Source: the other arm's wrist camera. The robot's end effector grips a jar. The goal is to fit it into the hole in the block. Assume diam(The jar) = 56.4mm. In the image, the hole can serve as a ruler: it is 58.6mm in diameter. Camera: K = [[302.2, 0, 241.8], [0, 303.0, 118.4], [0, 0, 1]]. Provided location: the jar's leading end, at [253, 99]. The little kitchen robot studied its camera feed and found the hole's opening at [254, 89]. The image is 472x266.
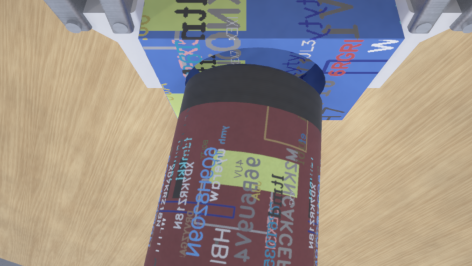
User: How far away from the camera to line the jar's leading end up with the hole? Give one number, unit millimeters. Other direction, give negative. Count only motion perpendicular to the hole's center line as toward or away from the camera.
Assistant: 0
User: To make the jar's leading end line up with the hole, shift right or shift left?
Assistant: right
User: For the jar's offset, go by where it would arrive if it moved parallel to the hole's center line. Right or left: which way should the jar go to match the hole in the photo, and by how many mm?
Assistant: Right, 1 mm
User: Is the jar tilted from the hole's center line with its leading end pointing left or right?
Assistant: right
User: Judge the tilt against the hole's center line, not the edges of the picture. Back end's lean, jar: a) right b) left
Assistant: b
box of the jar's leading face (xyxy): [190, 63, 317, 123]
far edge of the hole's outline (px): [255, 117]
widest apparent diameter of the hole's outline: 140 px
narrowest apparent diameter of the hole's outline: 70 px
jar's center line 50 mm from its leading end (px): [236, 224]
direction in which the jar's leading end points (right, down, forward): [0.13, -0.91, 0.38]
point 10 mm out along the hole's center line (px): [255, 111]
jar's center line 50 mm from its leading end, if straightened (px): [255, 225]
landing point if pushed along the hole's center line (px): [252, 89]
